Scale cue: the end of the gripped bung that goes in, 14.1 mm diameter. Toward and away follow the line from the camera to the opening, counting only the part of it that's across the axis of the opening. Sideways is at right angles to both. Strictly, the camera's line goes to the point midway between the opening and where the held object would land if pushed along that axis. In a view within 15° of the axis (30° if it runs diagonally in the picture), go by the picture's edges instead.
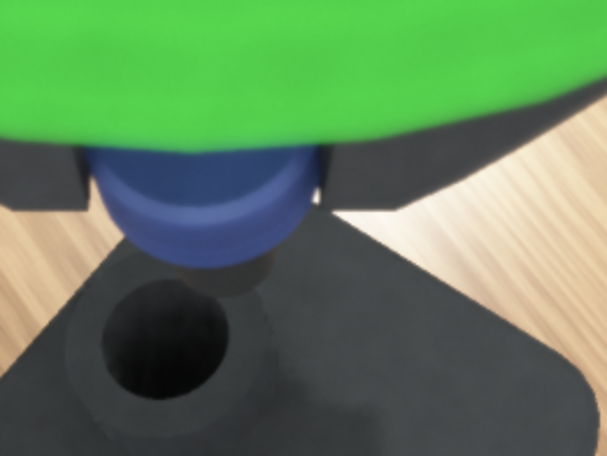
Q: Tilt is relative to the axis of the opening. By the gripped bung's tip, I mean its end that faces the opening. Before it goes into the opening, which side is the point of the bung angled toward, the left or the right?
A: It's angled toward the left.
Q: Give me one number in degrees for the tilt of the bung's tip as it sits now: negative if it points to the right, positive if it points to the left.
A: +4°
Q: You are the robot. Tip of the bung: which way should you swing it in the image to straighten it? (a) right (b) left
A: a
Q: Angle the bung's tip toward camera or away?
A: toward
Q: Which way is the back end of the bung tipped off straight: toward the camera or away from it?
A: The back end is tipped toward the camera.
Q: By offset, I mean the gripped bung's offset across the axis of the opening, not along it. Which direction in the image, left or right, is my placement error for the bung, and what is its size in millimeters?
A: Right, 9.6 mm
